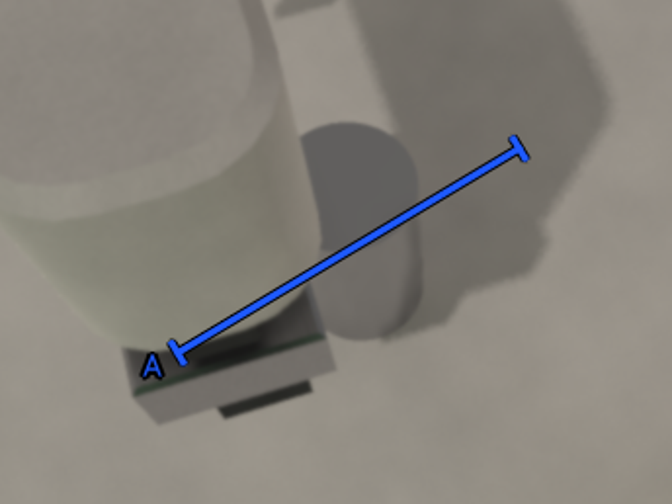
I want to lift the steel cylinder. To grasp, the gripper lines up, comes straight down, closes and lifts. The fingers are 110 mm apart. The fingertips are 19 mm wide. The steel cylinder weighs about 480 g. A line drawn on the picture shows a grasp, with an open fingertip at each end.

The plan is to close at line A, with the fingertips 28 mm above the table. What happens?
It's held firmly, and lifts cleanly.
